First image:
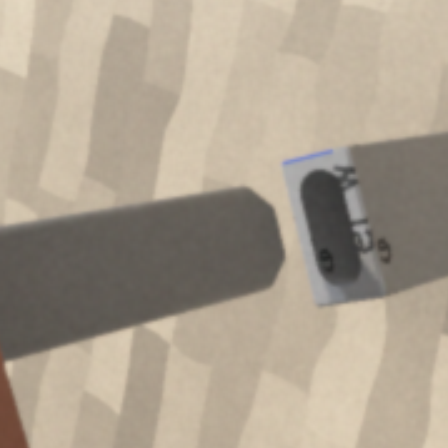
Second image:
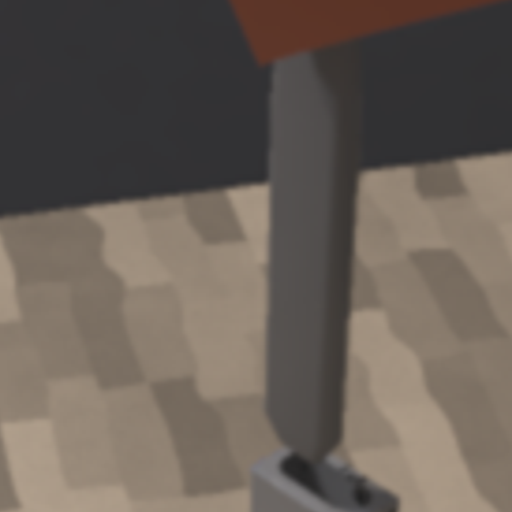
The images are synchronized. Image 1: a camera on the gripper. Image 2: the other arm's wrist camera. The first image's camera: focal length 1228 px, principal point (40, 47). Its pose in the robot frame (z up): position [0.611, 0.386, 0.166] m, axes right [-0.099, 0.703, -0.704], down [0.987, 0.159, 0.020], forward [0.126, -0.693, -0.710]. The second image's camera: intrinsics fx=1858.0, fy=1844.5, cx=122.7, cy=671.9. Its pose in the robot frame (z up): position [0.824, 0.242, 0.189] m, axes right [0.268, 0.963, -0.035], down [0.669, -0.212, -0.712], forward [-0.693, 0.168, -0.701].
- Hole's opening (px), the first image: (330, 227)
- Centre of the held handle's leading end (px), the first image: (272, 233)
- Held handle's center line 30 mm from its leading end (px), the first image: (102, 271)
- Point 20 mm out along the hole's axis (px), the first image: (230, 250)
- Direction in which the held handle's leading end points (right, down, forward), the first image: [0.70, -0.02, 0.71]
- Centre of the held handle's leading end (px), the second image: (302, 448)
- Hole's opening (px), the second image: (324, 480)
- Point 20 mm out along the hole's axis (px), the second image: (331, 353)
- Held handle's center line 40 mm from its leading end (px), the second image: (313, 164)
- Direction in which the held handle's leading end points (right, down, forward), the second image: [0.03, 0.71, 0.70]
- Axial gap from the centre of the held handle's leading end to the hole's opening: 6.7 mm
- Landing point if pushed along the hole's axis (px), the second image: (300, 490)
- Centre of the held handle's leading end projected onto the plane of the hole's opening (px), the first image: (303, 226)
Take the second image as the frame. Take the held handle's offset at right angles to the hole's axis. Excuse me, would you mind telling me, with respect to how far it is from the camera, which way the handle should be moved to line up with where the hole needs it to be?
Farther from the camera
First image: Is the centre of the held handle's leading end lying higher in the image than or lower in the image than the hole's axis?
Higher
